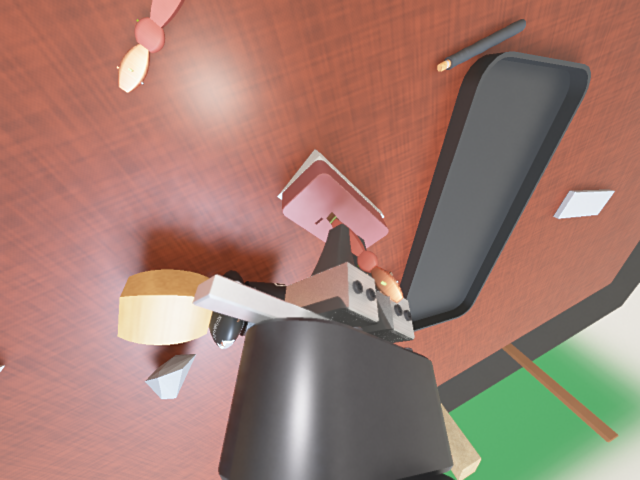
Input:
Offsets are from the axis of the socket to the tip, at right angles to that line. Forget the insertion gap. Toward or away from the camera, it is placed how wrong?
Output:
Too much toward the camera
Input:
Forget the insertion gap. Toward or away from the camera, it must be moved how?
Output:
Away from the camera
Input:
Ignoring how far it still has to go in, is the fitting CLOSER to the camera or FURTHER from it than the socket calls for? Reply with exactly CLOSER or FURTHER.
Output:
CLOSER
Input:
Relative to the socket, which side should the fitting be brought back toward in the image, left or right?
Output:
Left
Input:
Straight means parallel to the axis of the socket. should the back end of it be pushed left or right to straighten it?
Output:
left
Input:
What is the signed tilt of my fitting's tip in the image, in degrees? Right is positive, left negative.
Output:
-17°
